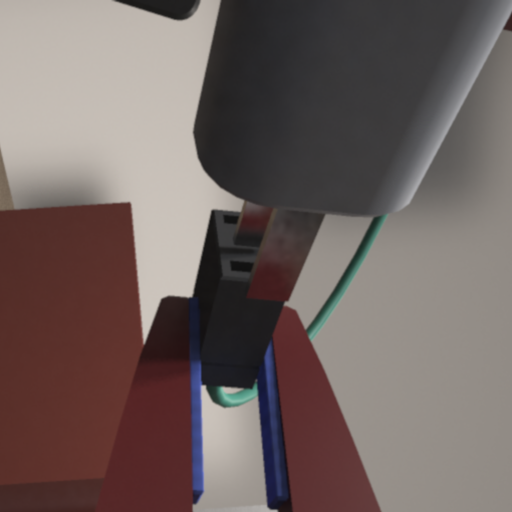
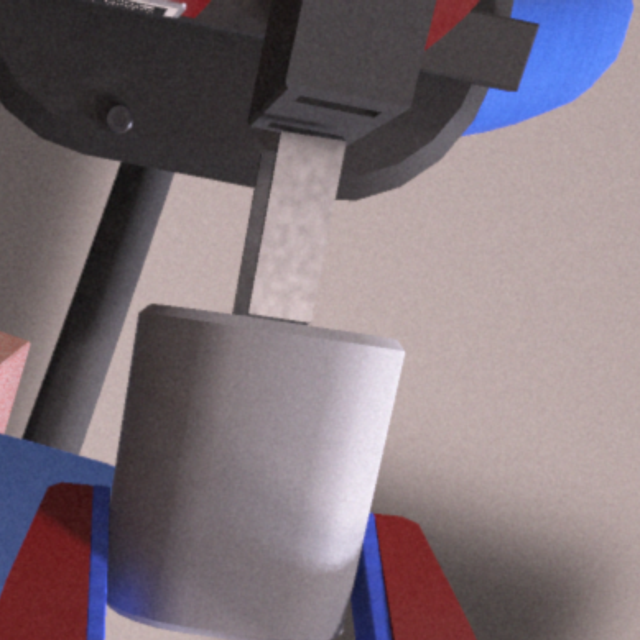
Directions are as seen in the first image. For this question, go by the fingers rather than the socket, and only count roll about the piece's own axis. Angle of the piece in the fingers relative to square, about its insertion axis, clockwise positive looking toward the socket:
-4°
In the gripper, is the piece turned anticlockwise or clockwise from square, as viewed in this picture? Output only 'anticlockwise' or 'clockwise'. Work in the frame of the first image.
anticlockwise
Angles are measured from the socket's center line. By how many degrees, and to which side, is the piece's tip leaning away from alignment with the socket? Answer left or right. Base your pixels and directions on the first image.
2 degrees, left
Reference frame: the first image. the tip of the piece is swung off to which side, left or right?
left
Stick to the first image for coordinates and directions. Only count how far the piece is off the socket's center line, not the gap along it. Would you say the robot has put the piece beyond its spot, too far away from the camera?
No
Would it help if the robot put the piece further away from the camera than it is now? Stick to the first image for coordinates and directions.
Yes
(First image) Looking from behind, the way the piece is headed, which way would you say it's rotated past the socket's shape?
Counterclockwise.
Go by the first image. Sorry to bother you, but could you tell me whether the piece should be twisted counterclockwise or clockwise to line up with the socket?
Clockwise
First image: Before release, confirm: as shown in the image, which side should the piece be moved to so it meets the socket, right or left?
Left
